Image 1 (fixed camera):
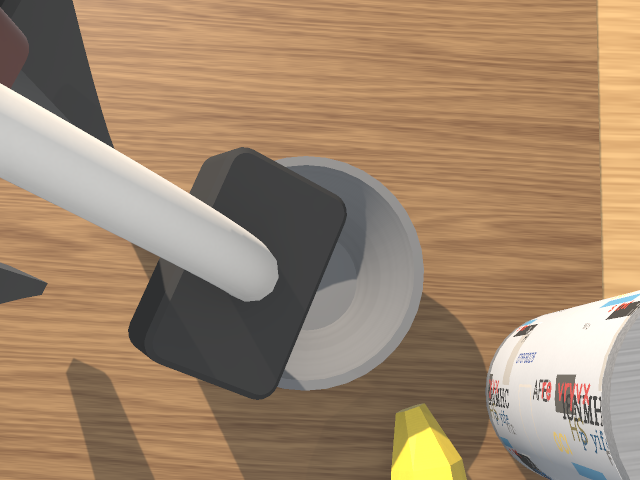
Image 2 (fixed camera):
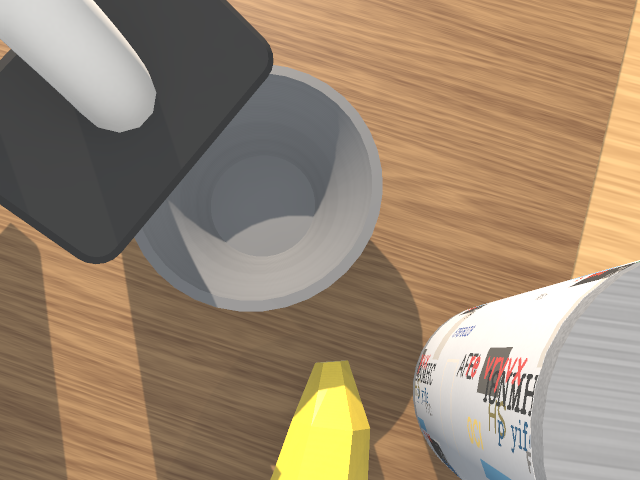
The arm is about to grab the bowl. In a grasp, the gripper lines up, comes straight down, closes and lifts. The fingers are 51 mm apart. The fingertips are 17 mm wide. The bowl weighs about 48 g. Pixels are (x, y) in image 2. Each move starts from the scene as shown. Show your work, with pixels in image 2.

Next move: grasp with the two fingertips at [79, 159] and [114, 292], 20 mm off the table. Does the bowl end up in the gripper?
Way in: clear.
Between the pads: nothing. They close 6 mm to the side of it.
Answer: No.

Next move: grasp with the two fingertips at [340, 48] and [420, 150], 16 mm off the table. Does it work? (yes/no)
Way in: clear.
Between the pads: nothing. They close 8 mm to the side of it.
Answer: no
